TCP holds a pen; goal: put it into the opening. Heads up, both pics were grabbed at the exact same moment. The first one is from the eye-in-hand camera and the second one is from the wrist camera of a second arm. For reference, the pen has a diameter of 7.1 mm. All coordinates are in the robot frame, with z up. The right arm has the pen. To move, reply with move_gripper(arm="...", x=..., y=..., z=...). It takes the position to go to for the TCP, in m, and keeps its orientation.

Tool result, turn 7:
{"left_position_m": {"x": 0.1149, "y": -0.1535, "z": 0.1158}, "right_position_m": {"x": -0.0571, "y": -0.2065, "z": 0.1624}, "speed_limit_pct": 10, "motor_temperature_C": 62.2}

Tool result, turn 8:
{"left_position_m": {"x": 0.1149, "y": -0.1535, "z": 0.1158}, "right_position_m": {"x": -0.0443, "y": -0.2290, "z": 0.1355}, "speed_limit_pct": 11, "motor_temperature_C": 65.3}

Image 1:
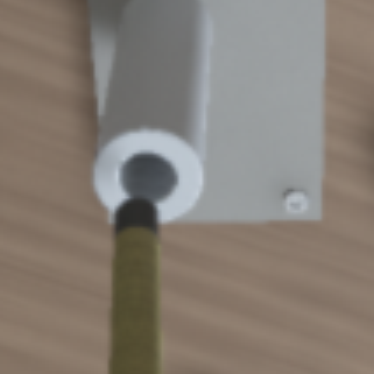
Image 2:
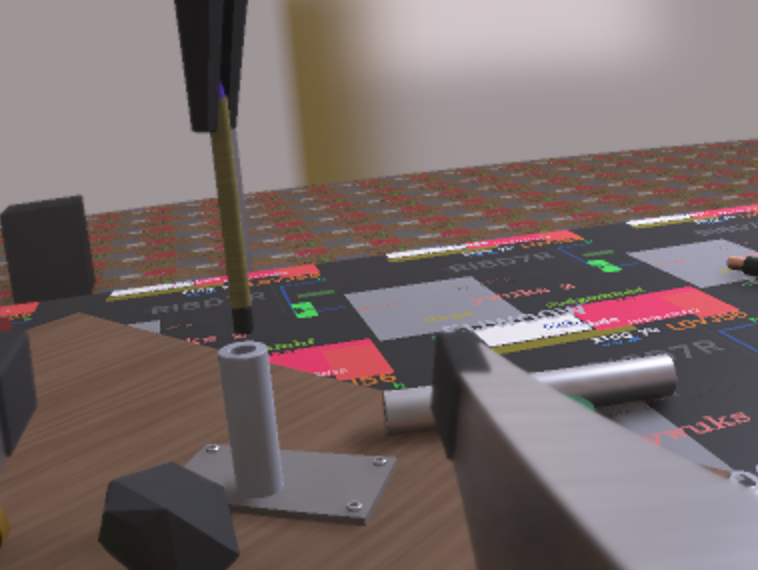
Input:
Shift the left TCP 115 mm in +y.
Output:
move_gripper(arm="left", x=0.1149, y=-0.0385, z=0.1158)

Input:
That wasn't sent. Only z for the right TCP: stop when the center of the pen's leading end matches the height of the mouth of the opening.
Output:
move_gripper(arm="right", x=-0.0443, y=-0.2290, z=0.1288)
